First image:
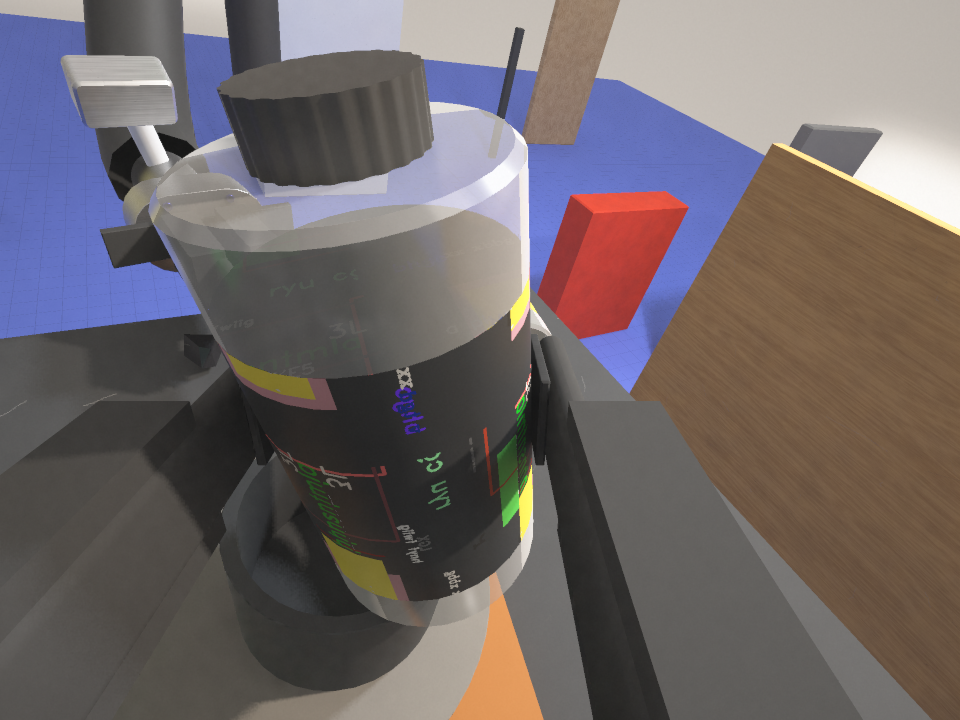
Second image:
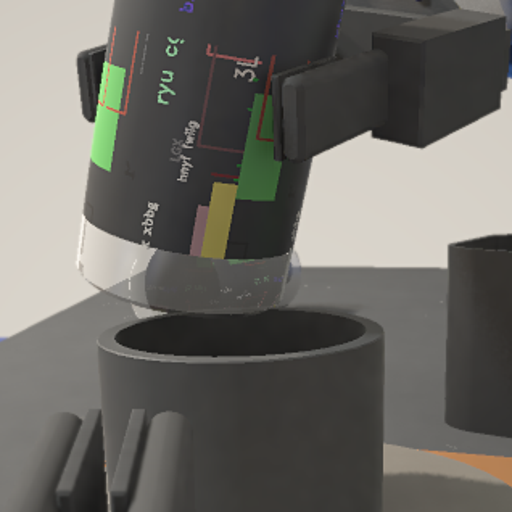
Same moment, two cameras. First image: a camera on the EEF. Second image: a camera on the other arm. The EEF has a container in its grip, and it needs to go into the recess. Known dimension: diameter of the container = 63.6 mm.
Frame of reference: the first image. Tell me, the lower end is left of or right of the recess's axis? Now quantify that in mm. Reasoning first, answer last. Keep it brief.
Lower end at [435, 527], recess at [347, 510]
Gap along the axis ≈ 11.2 mm
Pushed straight in, it lands at [430, 544]
Its miss has a component of 88.1 px right
Scale that way ≈ 2.93 px/mm
Offset = 88.1 / 2.93 = 30.1 mm
Answer: right, 30.1 mm
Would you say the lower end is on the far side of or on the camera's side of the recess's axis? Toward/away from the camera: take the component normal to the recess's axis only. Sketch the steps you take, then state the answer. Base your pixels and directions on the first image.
The first image: lower end at [435, 527], recess at [347, 510]
The second image: lower end at [179, 280], recess at [240, 329]
Let g be the gap along the axis, d the offset away from the first image's camera, and s the offset to the right in the first image
s ≈ 30.1 mm
In the first image it looks -5.3 mm out along the axis: 0.52 g + 0.85 d - 0.13 s = -5.3
In the second image it looks 15.7 mm out along the axis: 0.98 g - 0.14 d + 0.12 s = 15.7
Solving: g = 11.1 mm, d = -8.4 mm
Answer: camera's side
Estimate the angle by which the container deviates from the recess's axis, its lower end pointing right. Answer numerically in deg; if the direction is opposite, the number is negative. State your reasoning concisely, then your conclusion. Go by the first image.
Lower end at [435, 527]
50 mm back along its center line: [410, 424]
If it were straight, that would be at [463, 428]
The difference has a component of 53.0 px left
At about 3.8 px/mm, that's 53.0 / 3.8 = 13.9 mm
Its top leans asin(13.9 / 50) = 16° that way, so its lower end points right
Answer: 16
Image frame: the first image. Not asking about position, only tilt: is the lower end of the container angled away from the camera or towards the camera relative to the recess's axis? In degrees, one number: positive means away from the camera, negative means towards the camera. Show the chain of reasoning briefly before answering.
If it were straight, the container would be seen about 31° from end-on
It's seen about 32° from end-on
Its top leans 32 - 31 = 1° away from the camera, so its lower end points towards the camera
Answer: -1
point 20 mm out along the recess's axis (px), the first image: [349, 477]
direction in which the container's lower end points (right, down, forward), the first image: [0.08, 0.75, 0.65]
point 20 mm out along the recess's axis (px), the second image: [237, 258]
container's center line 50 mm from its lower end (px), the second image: [207, 120]
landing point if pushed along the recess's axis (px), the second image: [181, 316]
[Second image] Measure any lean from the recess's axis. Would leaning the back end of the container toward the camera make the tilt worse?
Yes
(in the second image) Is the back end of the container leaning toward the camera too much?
Yes
